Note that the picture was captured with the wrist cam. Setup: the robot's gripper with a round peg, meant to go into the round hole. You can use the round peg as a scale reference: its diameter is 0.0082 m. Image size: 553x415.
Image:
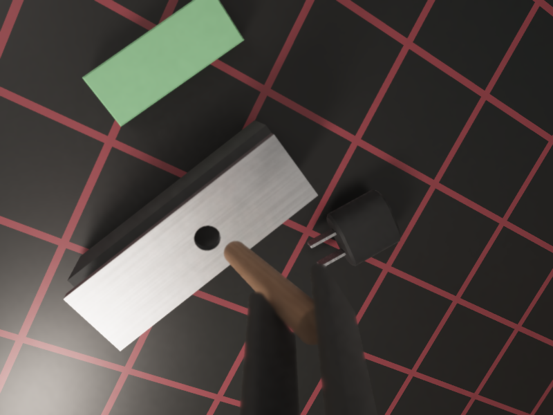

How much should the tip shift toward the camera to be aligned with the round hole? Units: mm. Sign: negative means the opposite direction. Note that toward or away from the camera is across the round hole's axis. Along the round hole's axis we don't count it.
-0.4

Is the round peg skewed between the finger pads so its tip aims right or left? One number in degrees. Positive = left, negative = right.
28

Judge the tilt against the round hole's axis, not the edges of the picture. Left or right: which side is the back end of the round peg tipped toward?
Right

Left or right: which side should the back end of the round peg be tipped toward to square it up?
Left

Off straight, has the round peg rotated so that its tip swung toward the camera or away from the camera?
Away from the camera

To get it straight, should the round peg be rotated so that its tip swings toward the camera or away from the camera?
Toward the camera

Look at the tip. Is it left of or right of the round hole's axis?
Right
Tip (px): (235, 252)
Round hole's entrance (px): (207, 238)
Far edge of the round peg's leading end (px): (238, 262)
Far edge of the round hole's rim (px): (211, 250)
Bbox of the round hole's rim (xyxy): [193, 225, 220, 250]
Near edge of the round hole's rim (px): (203, 226)
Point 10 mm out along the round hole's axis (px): (209, 246)
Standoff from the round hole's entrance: 24.1 mm
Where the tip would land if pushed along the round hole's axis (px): (227, 231)
